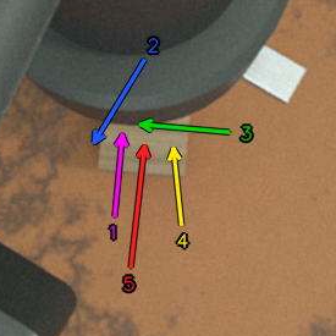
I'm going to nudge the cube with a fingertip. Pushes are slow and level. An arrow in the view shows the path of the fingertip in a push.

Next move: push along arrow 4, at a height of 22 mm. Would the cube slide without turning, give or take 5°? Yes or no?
No
